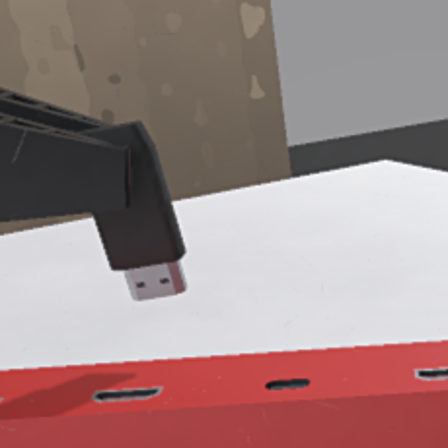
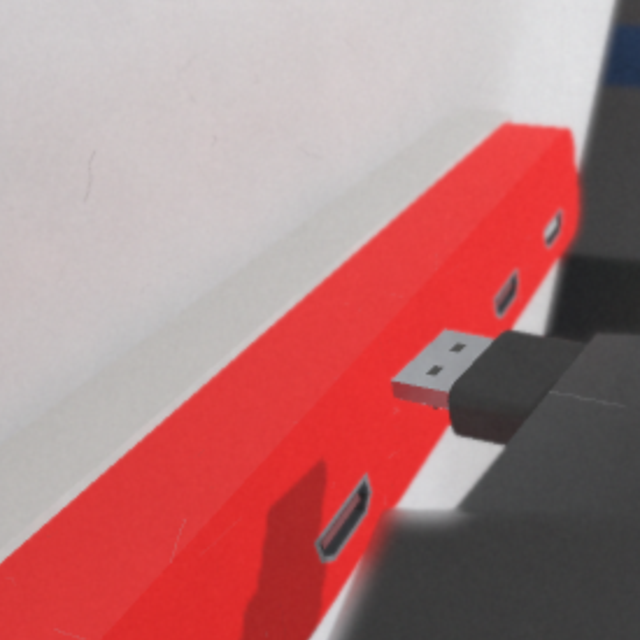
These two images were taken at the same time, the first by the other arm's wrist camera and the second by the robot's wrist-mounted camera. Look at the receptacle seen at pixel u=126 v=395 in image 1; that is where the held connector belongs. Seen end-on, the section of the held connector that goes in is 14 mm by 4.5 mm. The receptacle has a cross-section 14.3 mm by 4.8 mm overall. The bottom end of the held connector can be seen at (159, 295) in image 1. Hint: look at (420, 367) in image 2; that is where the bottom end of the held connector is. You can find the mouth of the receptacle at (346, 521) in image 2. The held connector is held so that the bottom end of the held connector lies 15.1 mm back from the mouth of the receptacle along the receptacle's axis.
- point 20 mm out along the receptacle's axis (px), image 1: (109, 315)
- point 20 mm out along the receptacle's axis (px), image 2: (470, 538)
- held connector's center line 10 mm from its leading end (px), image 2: (487, 380)
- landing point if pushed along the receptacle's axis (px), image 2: (315, 355)
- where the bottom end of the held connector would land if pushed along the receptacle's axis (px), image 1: (169, 350)
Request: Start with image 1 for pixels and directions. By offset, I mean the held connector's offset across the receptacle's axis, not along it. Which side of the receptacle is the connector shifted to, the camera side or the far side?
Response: The far side, 25.2 mm.
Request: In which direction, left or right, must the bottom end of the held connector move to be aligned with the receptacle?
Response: left
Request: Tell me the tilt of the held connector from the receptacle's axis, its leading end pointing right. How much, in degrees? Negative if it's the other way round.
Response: 6.3
